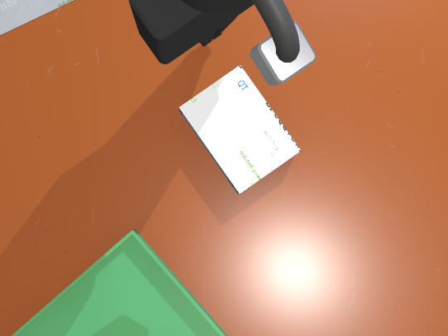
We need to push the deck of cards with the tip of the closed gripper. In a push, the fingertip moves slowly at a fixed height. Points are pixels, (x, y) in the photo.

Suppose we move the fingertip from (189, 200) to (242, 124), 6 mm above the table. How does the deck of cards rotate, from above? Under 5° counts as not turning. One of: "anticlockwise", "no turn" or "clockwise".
no turn
